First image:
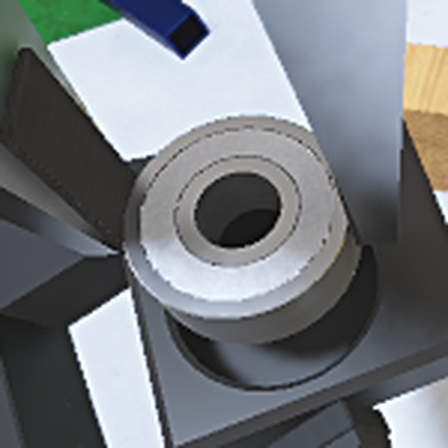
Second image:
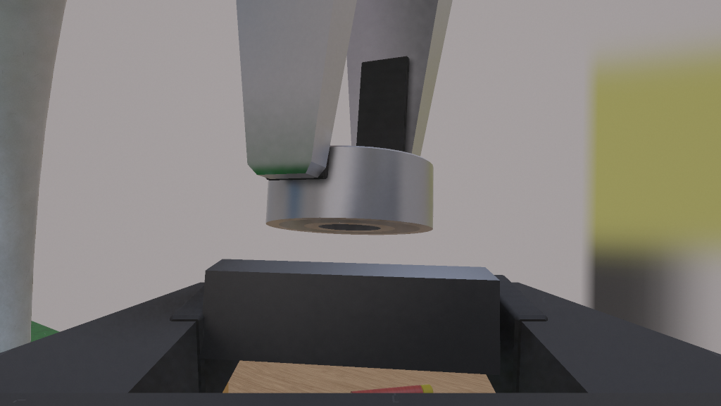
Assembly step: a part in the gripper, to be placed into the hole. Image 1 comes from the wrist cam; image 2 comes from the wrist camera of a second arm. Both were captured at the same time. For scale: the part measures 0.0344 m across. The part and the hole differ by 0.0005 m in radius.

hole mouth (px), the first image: (274, 282)
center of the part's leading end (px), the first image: (258, 243)
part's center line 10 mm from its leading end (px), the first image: (243, 218)
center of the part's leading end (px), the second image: (349, 227)
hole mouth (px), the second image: (368, 264)
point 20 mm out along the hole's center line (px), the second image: (371, 168)
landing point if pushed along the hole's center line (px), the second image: (348, 264)
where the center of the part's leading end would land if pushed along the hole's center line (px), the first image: (269, 260)
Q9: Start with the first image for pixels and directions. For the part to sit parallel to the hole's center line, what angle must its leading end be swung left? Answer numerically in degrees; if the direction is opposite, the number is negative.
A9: -1
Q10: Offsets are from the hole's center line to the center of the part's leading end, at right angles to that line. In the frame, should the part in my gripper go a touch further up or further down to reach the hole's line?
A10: down
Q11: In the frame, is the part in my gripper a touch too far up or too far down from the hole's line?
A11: up
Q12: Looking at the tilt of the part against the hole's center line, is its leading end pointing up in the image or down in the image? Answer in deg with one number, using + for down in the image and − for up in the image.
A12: +1
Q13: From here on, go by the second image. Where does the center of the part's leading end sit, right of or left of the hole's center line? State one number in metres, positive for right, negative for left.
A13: -0.0042
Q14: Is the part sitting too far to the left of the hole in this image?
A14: Yes
